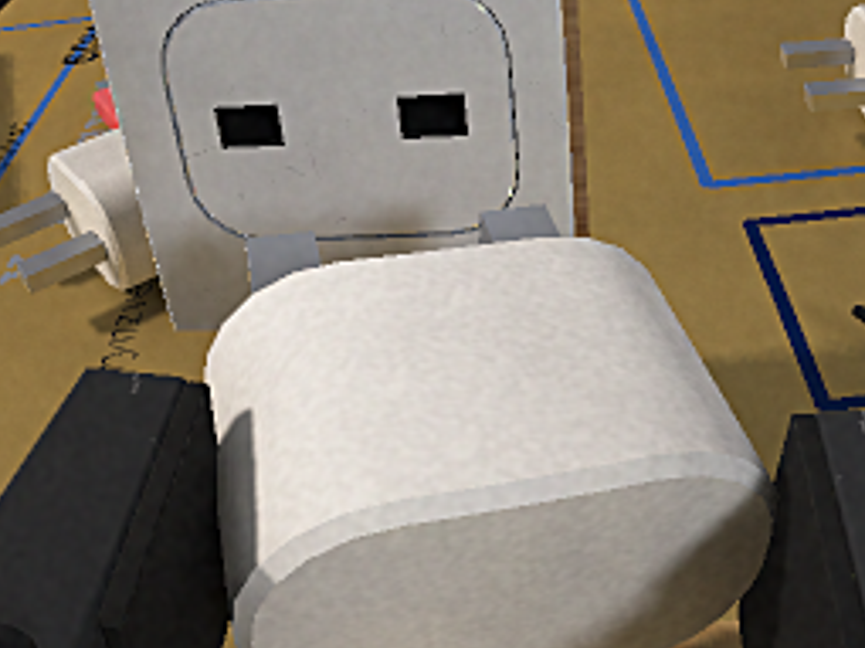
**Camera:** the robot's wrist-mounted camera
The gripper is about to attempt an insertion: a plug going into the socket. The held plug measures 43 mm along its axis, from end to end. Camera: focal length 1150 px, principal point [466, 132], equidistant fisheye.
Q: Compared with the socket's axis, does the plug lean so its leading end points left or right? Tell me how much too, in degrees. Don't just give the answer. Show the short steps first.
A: Leading end at [397, 235]
30 mm back along its center line: [475, 468]
If it were straight, that would be at [352, 460]
The difference has a component of 122.2 px right
At about 13.58 px/mm, that's 122.2 / 13.58 = 9.0 mm
Its rear end leans asin(9.0 / 30) = 17° that way, so its leading end points left
Answer: left, 17 degrees

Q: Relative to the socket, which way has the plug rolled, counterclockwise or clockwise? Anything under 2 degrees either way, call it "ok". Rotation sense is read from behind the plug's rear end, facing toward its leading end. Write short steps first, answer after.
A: Across its leading end, its midline runs from [246, 252] to [541, 218]
Matched to the socket, that would run from [249, 266] to [541, 204]
So it's rolled about 7° clockwise
Answer: clockwise

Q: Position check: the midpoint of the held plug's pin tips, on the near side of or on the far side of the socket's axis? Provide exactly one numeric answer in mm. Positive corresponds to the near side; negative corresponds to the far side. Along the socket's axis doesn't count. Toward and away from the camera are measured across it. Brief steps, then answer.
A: Leading end at [397, 235], socket at [339, 121]
Gap along the axis ≈ 27.8 mm
Pushed straight in, it lands at [424, 102]
Its miss has a component of 41.1 px to the near side
Scale that way ≈ 7.61 px/mm
Offset = 41.1 / 7.61 = 5.4 mm
Answer: 5.4

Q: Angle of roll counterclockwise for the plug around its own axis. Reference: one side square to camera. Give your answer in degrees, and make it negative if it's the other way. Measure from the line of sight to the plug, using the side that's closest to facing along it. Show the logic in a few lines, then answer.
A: Across its leading end, its midline runs from [246, 252] to [541, 218]
Square to the camera, that would run from [254, 282] to [539, 188]
So it's rolled about 14° clockwise
Answer: -14

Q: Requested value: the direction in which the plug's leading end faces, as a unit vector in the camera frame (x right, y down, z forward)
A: [-0.24, -0.50, 0.83]

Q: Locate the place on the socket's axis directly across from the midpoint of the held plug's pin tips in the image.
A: [294, 256]

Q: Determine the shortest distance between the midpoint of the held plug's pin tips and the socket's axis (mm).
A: 10.4 mm
